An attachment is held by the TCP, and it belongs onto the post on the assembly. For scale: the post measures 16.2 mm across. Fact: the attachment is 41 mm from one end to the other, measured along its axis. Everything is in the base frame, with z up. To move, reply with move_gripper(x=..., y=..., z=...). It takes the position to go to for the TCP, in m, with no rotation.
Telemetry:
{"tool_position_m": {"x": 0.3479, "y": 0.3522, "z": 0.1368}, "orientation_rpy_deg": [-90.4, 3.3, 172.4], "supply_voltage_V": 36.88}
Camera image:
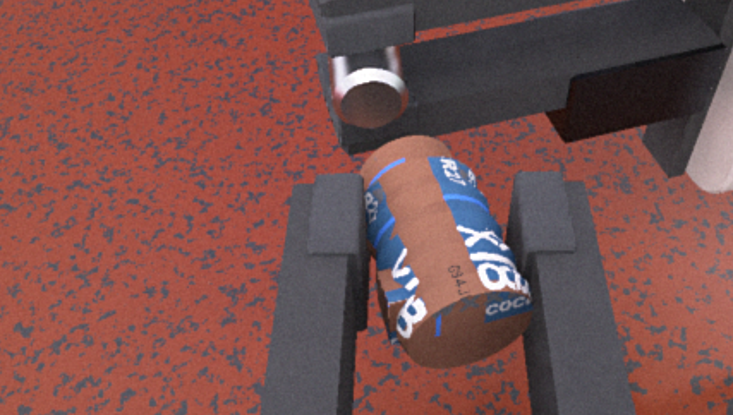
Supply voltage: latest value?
36.88 V
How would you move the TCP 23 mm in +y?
move_gripper(x=0.3479, y=0.3752, z=0.1368)
